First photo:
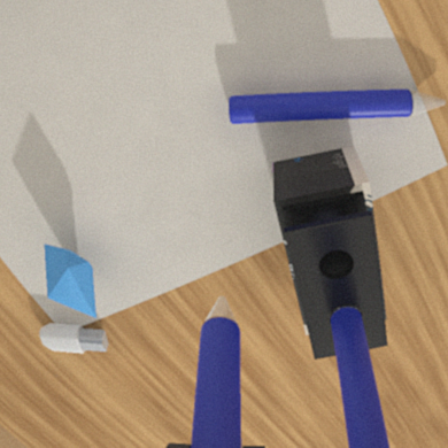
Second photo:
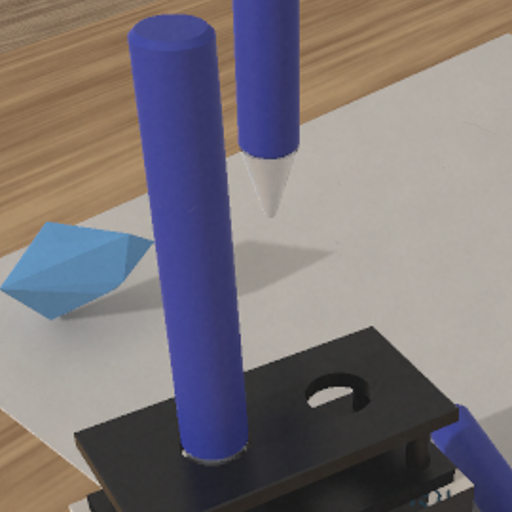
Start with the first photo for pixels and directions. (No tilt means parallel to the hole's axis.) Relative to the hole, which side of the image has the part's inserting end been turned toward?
Left
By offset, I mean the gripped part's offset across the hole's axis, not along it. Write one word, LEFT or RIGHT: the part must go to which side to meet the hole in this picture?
RIGHT
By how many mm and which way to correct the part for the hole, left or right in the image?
41.2 mm right
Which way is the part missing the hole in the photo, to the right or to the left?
It's missing it to the left.
